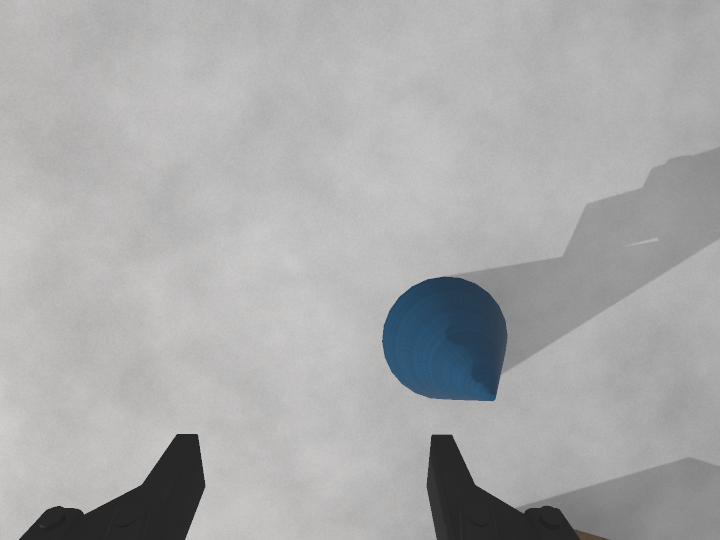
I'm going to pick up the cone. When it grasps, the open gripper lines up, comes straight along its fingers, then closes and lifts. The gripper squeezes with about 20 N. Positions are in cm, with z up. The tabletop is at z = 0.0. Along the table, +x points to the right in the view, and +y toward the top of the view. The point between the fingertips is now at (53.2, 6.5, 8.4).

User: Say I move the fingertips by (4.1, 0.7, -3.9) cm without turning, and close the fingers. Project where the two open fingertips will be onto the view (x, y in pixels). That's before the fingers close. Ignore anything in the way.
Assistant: (352, 383) and (522, 384)

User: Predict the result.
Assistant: It's held firmly, and lifts cleanly.
